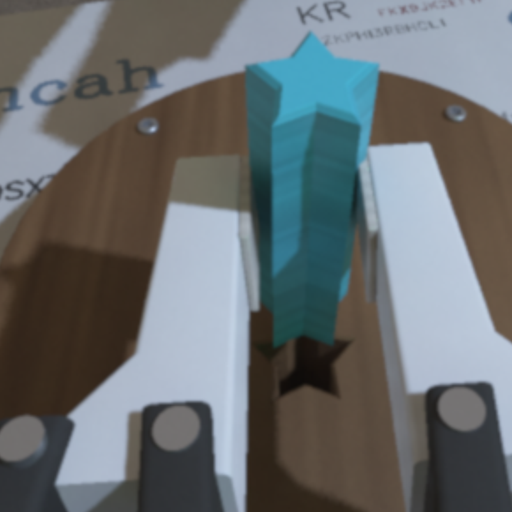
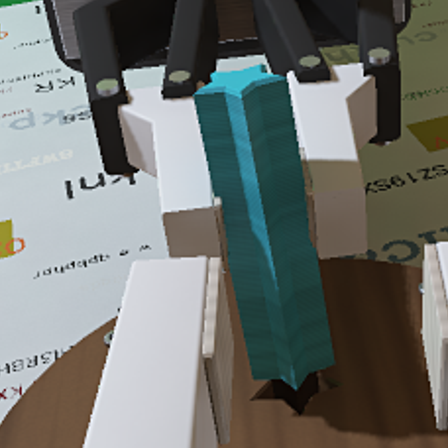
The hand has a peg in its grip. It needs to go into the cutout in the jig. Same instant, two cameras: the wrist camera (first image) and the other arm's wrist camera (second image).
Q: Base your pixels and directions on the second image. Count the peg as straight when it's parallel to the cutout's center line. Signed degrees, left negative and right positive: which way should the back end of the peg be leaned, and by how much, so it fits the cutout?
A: +2°
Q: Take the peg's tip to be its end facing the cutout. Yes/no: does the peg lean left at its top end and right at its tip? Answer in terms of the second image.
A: yes
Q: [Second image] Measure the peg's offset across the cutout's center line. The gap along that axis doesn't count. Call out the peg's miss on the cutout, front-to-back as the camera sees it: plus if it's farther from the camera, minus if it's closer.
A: -4.4 mm
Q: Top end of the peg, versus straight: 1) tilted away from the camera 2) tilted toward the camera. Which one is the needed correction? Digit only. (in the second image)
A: 2
